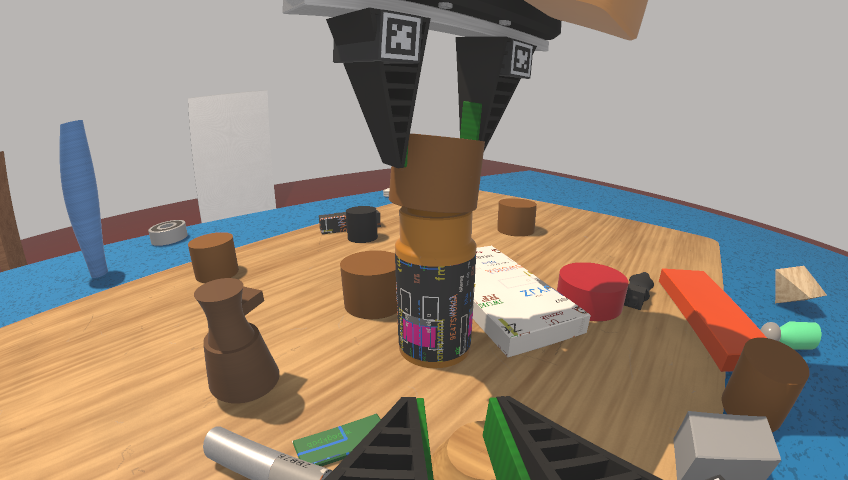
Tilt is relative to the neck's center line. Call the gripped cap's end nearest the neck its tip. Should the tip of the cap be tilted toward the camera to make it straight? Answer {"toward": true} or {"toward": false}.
{"toward": false}
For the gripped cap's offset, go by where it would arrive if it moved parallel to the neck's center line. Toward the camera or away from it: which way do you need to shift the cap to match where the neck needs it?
Away
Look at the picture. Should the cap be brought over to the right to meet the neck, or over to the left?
right
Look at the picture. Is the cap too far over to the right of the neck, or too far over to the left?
left
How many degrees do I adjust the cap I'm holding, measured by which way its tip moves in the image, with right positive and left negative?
6°
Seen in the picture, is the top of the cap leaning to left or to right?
right
